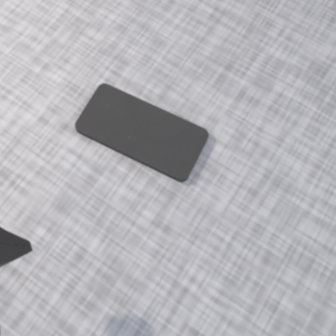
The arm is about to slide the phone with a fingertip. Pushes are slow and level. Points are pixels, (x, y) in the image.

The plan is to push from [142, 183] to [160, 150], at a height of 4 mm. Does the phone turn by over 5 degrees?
Yes
